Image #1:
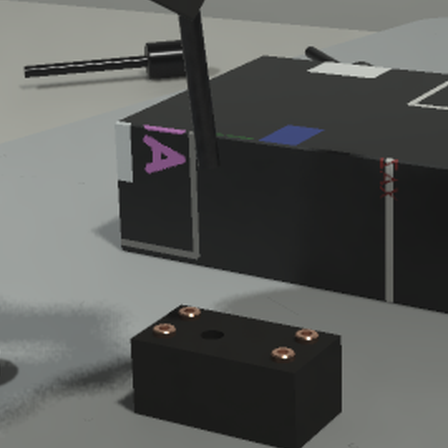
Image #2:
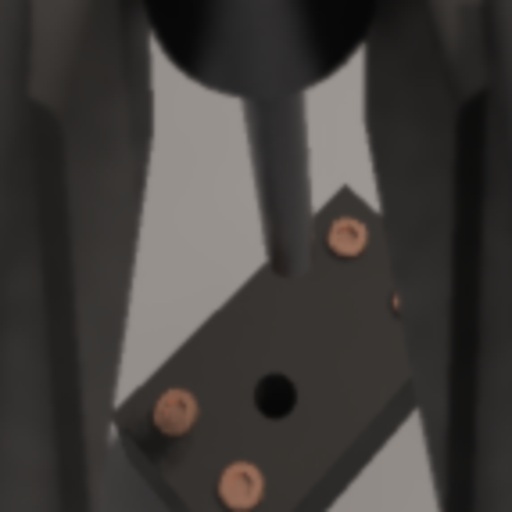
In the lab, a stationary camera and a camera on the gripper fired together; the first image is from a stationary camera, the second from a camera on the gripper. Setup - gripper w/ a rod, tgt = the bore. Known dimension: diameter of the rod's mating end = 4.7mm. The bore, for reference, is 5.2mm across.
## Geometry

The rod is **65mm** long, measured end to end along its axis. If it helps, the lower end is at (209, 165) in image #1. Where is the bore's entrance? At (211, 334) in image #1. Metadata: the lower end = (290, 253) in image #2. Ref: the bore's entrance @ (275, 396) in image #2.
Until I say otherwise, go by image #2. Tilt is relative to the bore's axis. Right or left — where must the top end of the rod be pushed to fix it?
It must be pushed to the right.
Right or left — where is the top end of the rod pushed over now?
It is pushed over to the left.
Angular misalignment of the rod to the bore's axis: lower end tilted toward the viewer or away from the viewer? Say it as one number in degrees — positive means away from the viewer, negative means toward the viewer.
5
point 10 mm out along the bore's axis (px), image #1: (210, 292)
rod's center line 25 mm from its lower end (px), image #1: (194, 51)
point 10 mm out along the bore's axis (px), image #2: (273, 366)
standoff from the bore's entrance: 40 mm
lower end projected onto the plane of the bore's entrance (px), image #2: (295, 394)
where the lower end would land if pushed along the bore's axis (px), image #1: (215, 339)
